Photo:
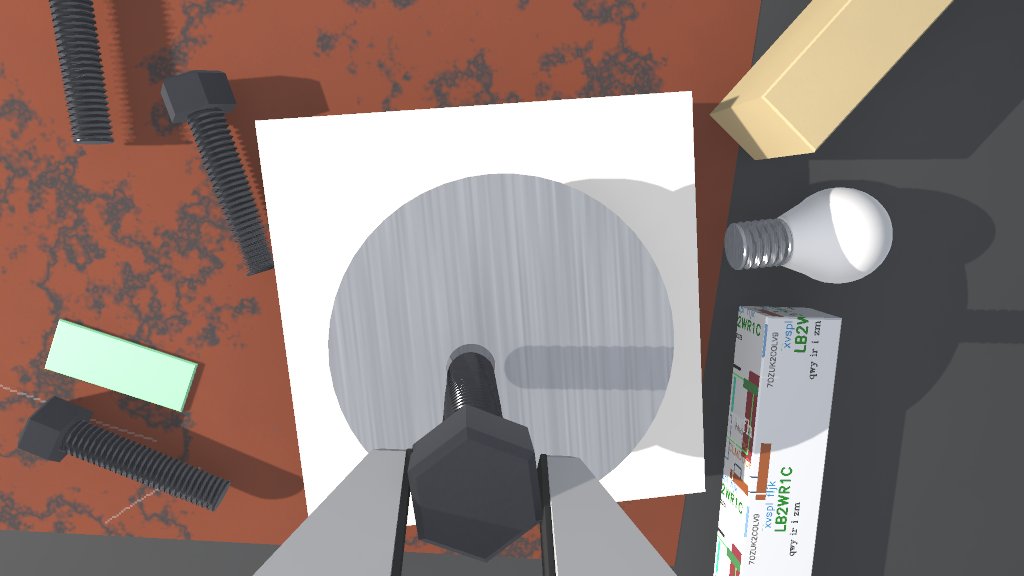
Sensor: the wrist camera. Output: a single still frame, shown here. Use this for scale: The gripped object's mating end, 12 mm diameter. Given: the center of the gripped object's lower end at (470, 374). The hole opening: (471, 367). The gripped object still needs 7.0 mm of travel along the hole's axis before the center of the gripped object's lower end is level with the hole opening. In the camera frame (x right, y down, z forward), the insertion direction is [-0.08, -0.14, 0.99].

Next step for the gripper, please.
It's lined up and straight, so push it straight in.
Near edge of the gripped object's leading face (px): (469, 351)
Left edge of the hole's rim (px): (446, 369)
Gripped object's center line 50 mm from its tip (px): (474, 456)
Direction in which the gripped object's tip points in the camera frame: [-0.08, -0.14, 0.99]
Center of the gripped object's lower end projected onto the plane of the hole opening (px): (470, 366)
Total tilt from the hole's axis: 0 degrees
